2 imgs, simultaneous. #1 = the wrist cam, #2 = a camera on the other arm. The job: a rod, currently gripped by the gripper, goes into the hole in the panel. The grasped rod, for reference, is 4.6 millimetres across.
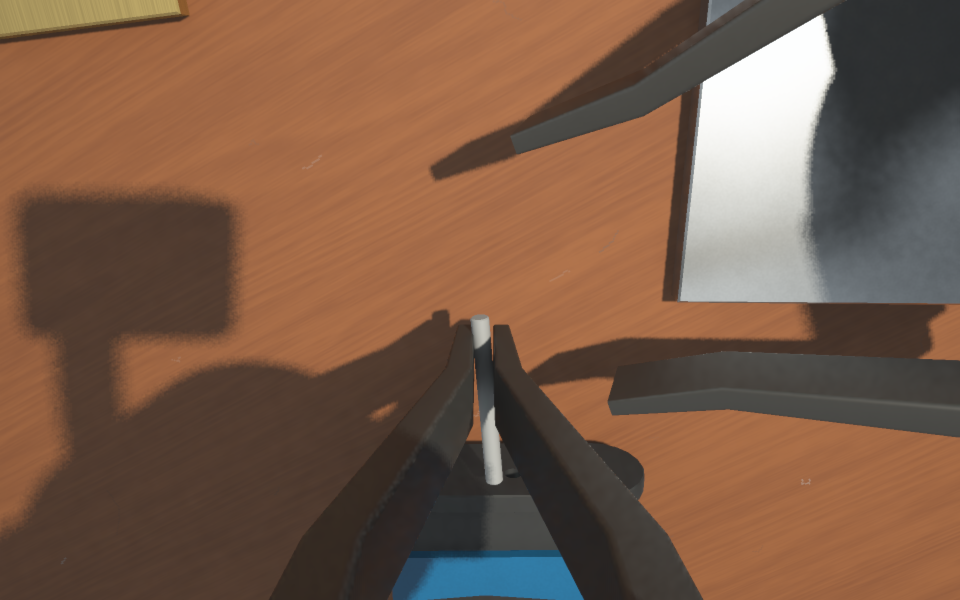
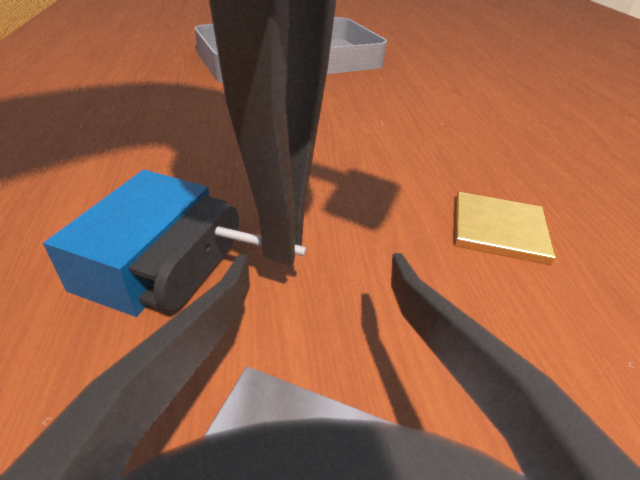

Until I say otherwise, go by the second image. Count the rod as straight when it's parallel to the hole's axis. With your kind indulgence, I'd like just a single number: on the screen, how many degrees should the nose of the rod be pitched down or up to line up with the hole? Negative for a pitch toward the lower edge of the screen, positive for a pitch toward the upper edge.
+3°
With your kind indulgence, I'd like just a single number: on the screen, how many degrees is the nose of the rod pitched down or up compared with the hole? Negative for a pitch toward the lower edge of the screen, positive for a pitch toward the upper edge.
-3°
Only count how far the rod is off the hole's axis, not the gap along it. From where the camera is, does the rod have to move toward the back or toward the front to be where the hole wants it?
back
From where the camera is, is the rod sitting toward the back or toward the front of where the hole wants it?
front
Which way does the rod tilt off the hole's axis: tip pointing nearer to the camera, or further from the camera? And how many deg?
3° nearer
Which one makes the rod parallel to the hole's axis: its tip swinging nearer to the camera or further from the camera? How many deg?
3° further
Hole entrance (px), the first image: (512, 473)
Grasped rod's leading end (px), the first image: (494, 480)
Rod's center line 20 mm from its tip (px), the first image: (488, 414)
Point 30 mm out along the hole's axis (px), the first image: (513, 377)
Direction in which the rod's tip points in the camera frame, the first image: [0.08, 0.94, 0.32]
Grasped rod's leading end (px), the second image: (216, 230)
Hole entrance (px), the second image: (207, 248)
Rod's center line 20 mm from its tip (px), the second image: (253, 239)
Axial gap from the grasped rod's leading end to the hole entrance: 3 mm
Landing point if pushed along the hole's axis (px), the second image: (211, 229)
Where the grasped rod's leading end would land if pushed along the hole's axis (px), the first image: (494, 491)
